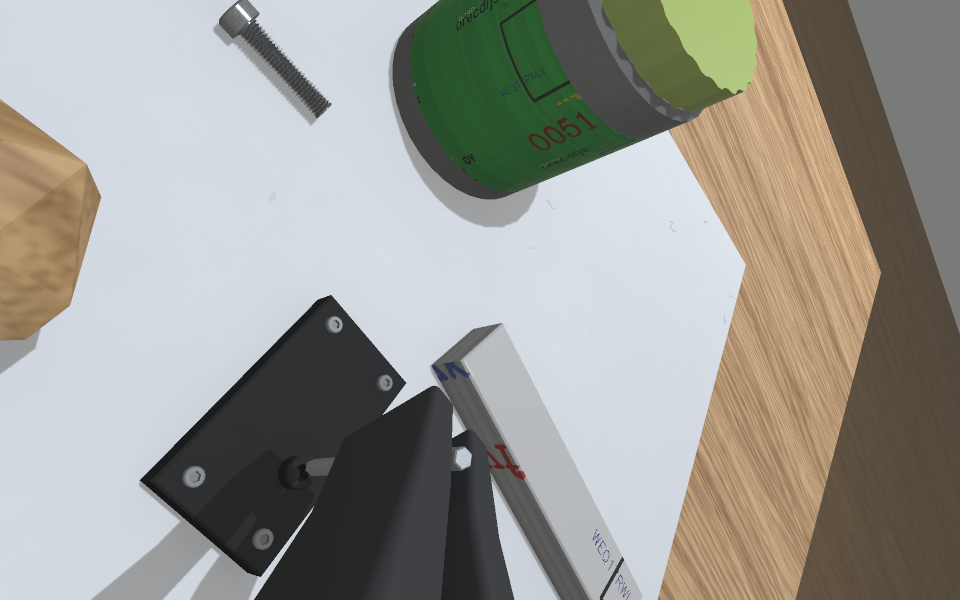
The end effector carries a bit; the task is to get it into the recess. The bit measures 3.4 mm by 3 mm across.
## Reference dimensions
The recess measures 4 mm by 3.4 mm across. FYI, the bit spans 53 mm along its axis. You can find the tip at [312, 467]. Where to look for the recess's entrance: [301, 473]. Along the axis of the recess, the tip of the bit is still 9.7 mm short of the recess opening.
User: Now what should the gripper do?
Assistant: Swing the bit's rear end 6 degrees farther from the camera, pivoting on its tip. Shift the bit 1.2 mm down in the image and 2.8 mm farther from the camera. Then guide it straight in.

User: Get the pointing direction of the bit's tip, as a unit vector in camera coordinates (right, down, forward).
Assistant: [-0.61, 0.23, 0.76]

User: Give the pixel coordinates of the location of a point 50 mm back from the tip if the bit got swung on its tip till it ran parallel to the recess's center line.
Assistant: [477, 472]

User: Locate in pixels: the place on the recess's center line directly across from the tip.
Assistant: [324, 473]

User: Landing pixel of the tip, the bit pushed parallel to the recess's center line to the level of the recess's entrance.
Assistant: [290, 466]
